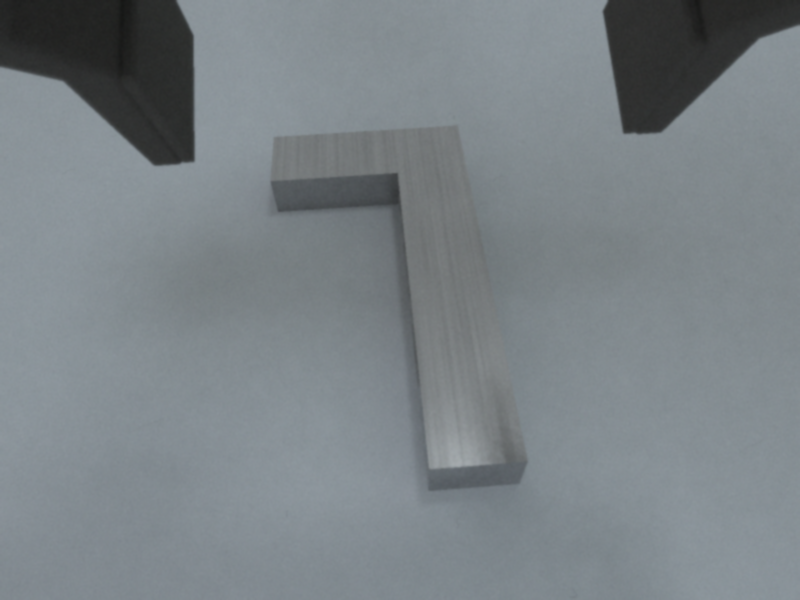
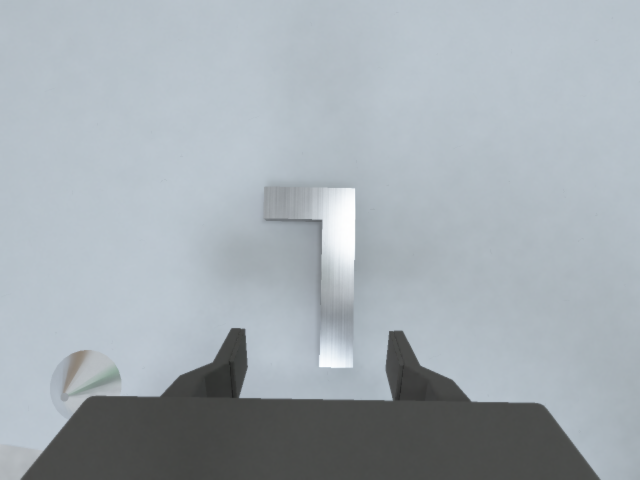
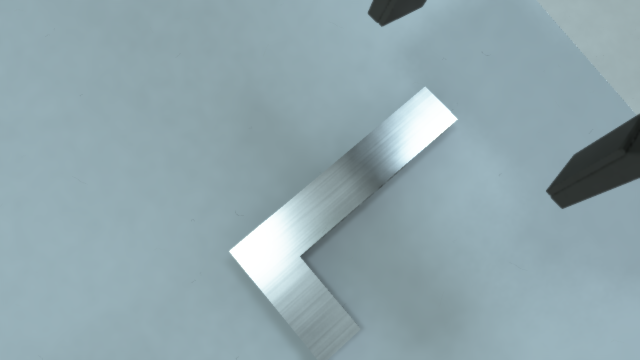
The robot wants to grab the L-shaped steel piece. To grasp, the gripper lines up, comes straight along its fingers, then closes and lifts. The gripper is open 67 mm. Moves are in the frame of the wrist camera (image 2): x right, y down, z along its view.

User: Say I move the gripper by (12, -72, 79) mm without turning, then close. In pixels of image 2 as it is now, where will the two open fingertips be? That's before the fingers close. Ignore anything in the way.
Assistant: (287, 210) and (383, 212)

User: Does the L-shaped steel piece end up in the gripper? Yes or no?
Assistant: No

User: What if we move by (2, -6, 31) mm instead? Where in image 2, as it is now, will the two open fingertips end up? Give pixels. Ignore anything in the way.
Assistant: (261, 321) and (379, 323)

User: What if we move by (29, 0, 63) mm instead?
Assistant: (310, 318) and (412, 320)

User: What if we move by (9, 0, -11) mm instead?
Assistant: (262, 355) and (412, 357)

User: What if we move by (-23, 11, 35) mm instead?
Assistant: (219, 349) and (335, 351)

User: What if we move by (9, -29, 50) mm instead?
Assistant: (277, 275) and (385, 277)

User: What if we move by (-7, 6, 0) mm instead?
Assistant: (231, 359) and (371, 362)

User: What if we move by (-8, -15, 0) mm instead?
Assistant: (230, 317) and (371, 319)

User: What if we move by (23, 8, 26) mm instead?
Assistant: (298, 348) and (420, 350)
